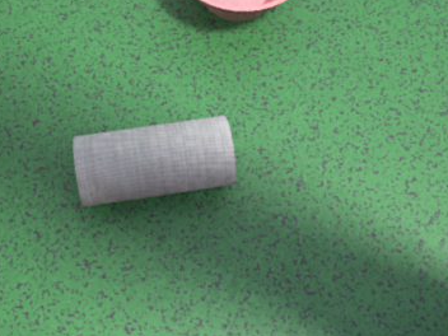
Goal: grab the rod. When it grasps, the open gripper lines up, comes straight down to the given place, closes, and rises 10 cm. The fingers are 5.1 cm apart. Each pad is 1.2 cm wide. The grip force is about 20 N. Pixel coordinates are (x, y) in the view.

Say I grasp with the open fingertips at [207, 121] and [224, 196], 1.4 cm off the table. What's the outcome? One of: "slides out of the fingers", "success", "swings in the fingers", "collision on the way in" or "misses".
success
